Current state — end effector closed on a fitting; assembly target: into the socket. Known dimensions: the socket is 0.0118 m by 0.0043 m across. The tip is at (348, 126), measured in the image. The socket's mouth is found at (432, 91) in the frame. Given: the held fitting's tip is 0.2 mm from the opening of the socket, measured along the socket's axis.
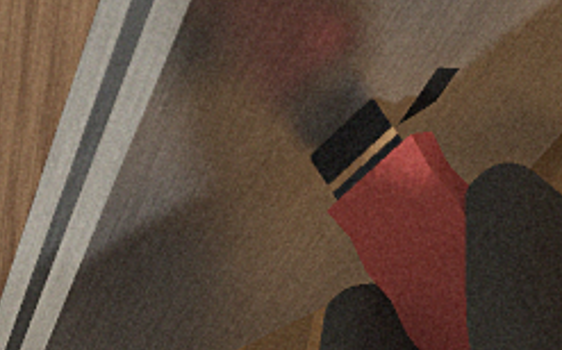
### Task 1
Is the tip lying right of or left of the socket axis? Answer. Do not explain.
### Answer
Left
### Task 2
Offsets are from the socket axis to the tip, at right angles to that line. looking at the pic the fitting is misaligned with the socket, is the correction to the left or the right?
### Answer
to the right
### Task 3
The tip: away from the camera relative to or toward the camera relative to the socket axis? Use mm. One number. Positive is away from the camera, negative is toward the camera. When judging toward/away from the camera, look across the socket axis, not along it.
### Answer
-7.0
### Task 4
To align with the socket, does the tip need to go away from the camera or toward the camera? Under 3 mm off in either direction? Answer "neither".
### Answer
Away
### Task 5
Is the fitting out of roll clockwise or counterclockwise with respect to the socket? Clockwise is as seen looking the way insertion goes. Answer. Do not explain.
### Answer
Clockwise
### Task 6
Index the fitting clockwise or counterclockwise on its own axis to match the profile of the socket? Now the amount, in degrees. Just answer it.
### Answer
Counterclockwise, 28°
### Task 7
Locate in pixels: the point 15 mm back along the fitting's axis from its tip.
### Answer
(431, 248)
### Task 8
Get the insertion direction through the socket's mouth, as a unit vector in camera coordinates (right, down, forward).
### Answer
[-0.53, -0.76, 0.36]
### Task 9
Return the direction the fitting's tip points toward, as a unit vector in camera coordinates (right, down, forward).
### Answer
[-0.56, -0.76, 0.34]
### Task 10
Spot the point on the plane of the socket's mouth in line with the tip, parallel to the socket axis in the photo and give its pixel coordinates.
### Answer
(347, 124)
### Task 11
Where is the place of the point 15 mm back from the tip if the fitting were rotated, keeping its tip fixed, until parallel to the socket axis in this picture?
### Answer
(427, 250)
